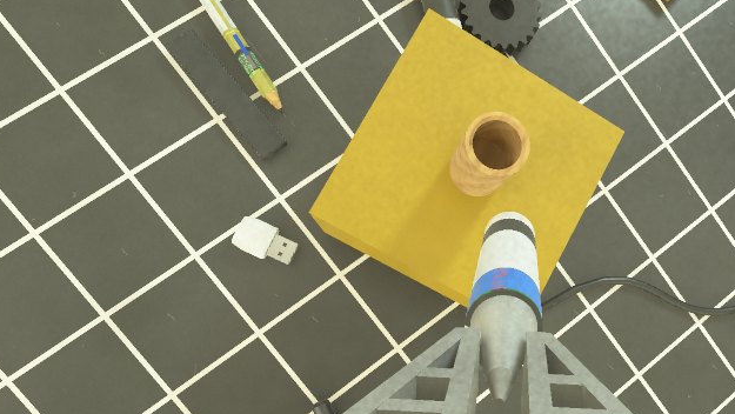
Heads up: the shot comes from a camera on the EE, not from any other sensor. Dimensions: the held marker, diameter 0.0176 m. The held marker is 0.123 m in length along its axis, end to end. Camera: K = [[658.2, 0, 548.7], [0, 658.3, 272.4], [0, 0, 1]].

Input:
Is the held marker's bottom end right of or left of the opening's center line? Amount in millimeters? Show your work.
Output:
Leading end at [509, 235], opening at [498, 144]
Gap along the axis ≈ 6.0 mm
Pushed straight in, it lands at [506, 237]
Its miss has a component of 8.7 px right
Scale that way ≈ 2.73 px/mm
Offset = 8.7 / 2.73 = 3.2 mm
Answer: right, 3.2 mm
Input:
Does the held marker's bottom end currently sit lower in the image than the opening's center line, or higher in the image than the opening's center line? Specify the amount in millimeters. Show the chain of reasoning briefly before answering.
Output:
Leading end at [509, 235], opening at [498, 144]
Gap along the axis ≈ 6.0 mm
Pushed straight in, it lands at [506, 237]
Its miss has a component of 92.7 px down in the image
Scale that way ≈ 2.76 px/mm
Offset = 92.7 / 2.76 = 33.6 mm
Answer: lower, 33.6 mm
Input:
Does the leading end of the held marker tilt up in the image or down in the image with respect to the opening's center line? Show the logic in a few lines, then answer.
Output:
Leading end at [509, 235]
50 mm back along its center line: [507, 278]
If it were straight, that would be at [545, 220]
The difference has a component of 57.6 px down in the image
At about 3.59 px/mm, that's 57.6 / 3.59 = 16.0 mm
Its rear end leans asin(16.0 / 50) = 19° that way, so its leading end points up in the image
Answer: up
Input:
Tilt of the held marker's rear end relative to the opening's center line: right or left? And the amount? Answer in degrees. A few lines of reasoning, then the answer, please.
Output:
Leading end at [509, 235]
50 mm back along its center line: [507, 278]
If it were straight, that would be at [545, 220]
The difference has a component of 35.6 px left
At about 3.5 px/mm, that's 35.6 / 3.5 = 10.2 mm
Its rear end leans asin(10.2 / 50) = 12° that way, so its leading end points right
Answer: left, 12°
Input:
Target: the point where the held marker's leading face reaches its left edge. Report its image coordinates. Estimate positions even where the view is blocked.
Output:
[487, 234]
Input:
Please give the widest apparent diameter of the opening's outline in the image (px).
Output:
51 px
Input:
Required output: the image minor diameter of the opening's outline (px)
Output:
48 px
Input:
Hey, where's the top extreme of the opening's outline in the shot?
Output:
[498, 119]
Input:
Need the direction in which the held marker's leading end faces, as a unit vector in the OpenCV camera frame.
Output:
[-0.04, -0.29, 0.96]
